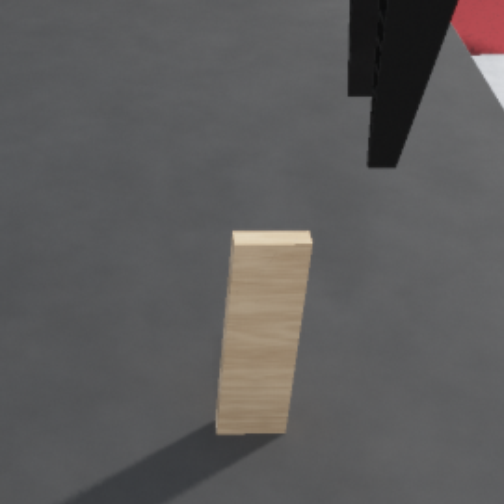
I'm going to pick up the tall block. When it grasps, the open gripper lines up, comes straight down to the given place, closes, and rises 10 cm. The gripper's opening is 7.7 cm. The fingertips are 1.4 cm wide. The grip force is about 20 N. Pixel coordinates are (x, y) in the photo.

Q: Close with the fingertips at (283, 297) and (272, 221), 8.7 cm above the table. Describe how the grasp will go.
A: A finger hits the tall block on the way in.
